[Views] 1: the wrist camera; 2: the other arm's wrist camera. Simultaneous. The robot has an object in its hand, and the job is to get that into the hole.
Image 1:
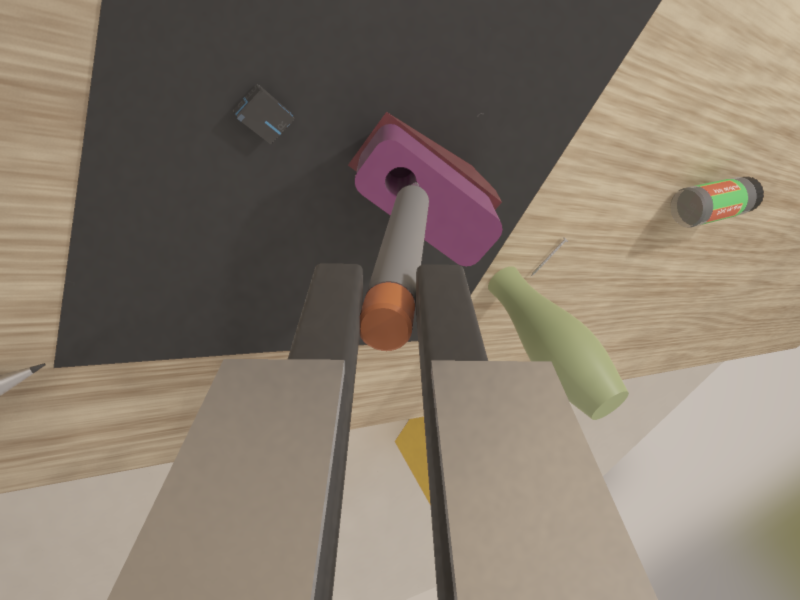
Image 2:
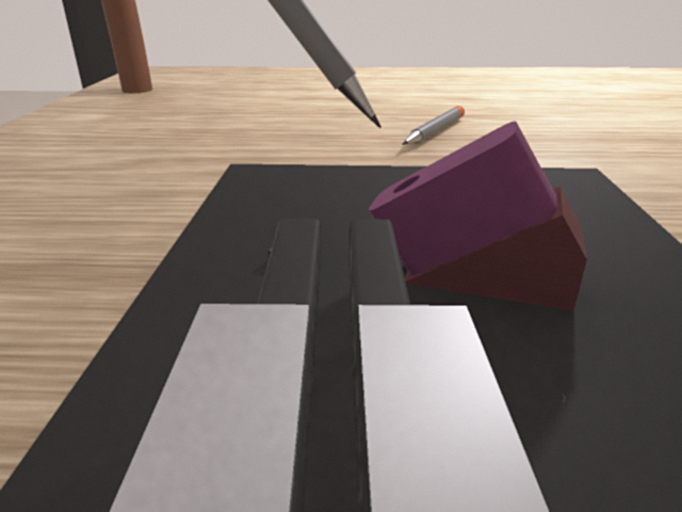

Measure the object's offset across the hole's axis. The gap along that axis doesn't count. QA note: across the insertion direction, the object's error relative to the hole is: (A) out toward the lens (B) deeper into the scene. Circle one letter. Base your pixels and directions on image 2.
B
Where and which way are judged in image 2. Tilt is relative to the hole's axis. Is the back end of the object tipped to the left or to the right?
left
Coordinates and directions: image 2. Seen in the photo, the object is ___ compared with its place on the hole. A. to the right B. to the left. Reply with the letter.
A
